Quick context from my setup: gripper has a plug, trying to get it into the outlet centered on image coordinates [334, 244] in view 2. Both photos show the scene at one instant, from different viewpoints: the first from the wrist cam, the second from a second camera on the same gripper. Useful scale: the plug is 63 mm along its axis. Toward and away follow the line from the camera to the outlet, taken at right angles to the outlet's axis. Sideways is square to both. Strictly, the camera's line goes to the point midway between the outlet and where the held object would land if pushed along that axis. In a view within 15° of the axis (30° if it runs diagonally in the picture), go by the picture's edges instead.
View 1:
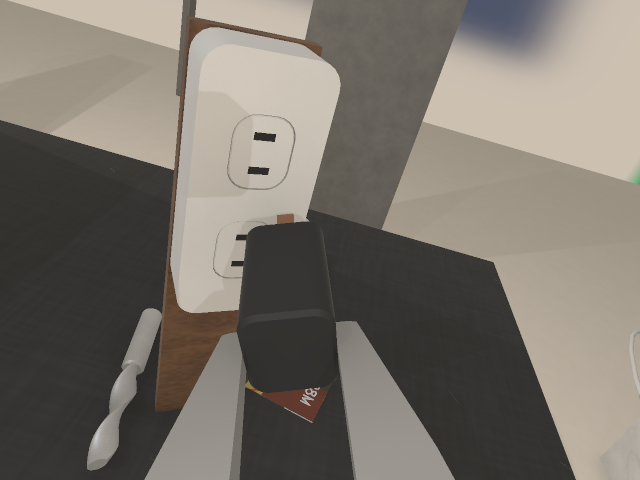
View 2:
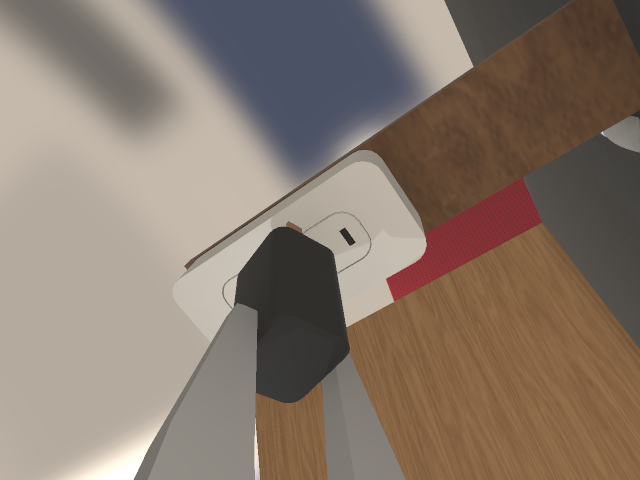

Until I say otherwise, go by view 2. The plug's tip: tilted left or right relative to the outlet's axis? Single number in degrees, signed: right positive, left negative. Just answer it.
-15
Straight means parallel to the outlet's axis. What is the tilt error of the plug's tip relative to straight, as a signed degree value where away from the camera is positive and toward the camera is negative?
-8°
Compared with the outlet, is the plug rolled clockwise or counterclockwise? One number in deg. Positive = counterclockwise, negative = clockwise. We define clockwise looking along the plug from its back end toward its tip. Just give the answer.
18
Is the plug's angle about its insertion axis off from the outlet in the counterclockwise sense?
Yes.
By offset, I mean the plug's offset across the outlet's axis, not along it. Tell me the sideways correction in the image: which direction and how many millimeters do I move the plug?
Right, 19 mm
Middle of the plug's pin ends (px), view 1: (287, 229)
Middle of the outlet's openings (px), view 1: (243, 250)
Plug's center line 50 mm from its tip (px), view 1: (289, 322)
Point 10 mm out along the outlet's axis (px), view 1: (249, 266)
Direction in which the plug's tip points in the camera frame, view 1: [-0.07, -0.57, 0.82]
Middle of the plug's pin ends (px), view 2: (285, 237)
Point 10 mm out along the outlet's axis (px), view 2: (331, 254)
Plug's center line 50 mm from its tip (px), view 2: (286, 331)
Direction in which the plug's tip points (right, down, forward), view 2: [-0.07, -0.57, 0.82]
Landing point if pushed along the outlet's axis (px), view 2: (287, 233)
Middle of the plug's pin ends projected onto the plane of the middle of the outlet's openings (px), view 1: (283, 223)
